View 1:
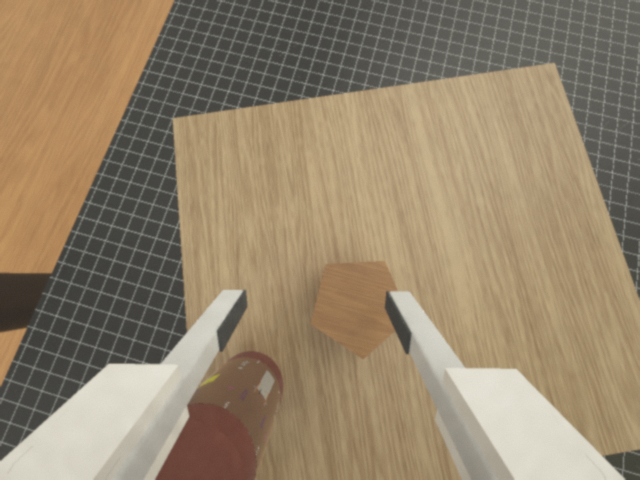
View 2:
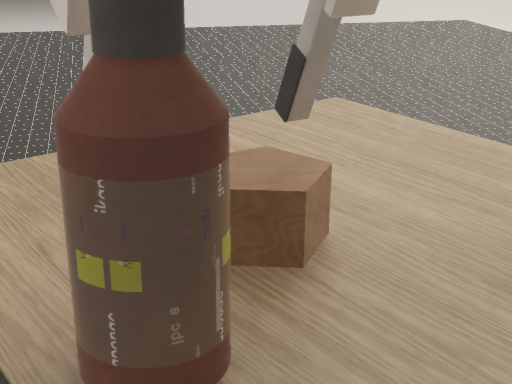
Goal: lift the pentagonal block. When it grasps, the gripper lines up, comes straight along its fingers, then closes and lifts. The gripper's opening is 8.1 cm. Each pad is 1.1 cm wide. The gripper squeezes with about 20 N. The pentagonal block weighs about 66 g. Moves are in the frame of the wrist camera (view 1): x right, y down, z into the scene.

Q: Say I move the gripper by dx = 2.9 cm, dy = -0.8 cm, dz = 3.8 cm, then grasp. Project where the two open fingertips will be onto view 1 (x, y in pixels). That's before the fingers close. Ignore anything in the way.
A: [301, 274] and [409, 275]

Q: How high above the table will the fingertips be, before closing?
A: 2.4 cm

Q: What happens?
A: It's held firmly, and lifts cleanly.
